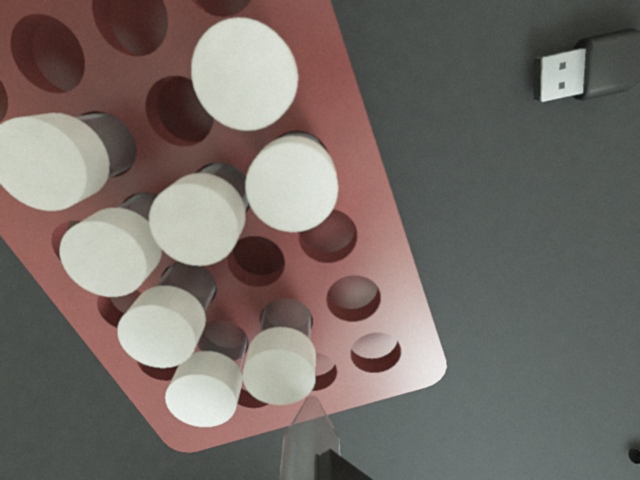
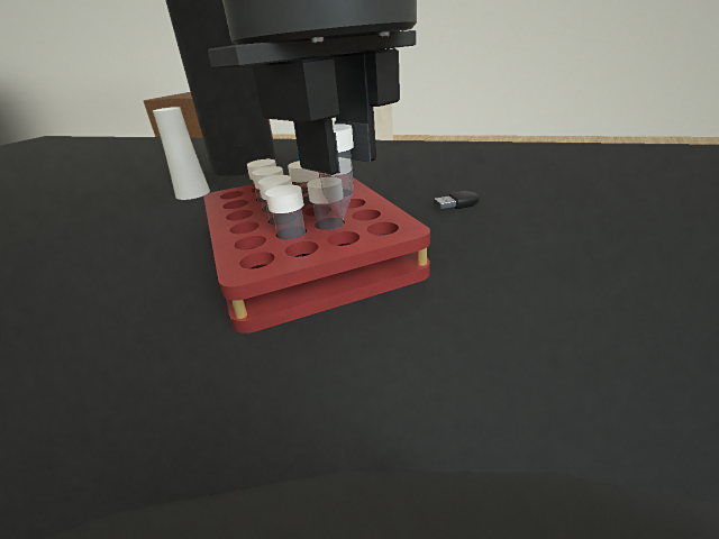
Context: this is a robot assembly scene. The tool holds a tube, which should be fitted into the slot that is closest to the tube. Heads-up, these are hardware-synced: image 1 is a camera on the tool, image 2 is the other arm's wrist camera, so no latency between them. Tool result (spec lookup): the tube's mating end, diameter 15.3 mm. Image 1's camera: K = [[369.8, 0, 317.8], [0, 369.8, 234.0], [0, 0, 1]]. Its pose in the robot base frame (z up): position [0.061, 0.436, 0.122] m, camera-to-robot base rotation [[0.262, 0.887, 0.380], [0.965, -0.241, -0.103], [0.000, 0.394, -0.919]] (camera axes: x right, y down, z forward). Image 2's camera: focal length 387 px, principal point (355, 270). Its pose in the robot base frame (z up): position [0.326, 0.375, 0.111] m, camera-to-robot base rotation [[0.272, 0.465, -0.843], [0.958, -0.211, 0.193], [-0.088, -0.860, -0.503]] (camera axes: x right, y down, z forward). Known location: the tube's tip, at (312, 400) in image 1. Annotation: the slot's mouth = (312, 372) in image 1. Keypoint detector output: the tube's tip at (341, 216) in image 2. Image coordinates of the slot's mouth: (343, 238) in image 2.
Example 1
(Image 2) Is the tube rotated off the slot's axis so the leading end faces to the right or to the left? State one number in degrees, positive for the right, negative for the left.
0
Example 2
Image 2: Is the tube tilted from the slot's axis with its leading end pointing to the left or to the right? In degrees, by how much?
0°
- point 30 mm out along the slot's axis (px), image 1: (310, 457)
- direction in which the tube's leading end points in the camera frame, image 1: [0.00, -0.39, 0.92]
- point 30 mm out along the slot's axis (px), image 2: (337, 181)
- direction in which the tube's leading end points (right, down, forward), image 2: [0.09, 0.86, 0.50]
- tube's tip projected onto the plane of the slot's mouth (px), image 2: (343, 238)
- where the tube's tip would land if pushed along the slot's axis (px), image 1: (312, 371)
